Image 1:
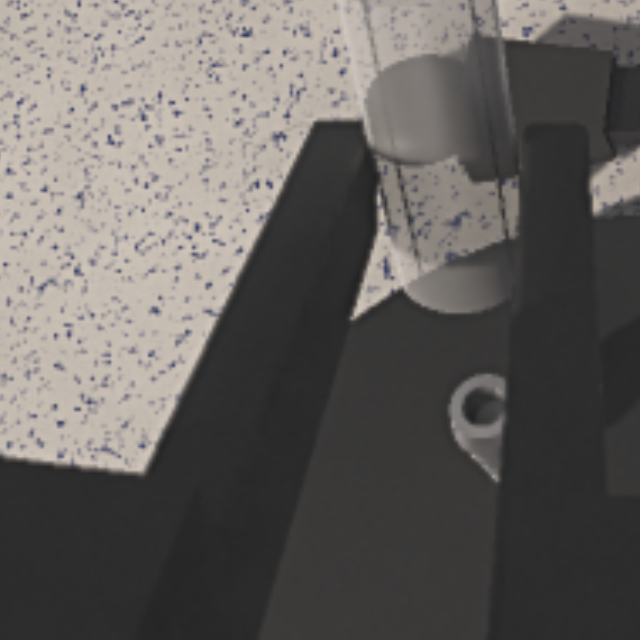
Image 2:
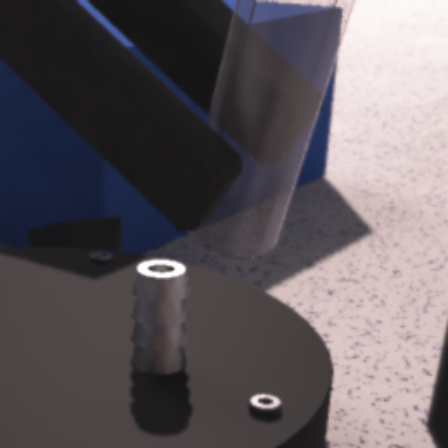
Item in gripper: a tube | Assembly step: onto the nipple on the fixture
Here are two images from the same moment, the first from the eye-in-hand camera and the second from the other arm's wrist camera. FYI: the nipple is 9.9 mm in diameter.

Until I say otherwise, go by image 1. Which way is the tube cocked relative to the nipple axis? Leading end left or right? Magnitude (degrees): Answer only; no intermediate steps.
Left, 8°
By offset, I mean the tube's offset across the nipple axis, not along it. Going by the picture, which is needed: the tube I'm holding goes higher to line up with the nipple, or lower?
lower
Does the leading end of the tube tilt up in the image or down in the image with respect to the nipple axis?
Down
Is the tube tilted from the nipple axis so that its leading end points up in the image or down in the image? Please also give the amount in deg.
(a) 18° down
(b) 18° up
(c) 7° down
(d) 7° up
a
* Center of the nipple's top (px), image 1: (483, 406)
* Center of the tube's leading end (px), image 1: (465, 265)
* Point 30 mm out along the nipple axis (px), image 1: (389, 298)
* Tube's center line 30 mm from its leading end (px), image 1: (426, 50)
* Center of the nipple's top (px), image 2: (161, 268)
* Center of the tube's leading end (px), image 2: (230, 229)
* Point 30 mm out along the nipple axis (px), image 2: (167, 82)
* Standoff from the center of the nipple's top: 9.4 mm
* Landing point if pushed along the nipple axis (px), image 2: (226, 287)
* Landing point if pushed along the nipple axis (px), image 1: (490, 300)
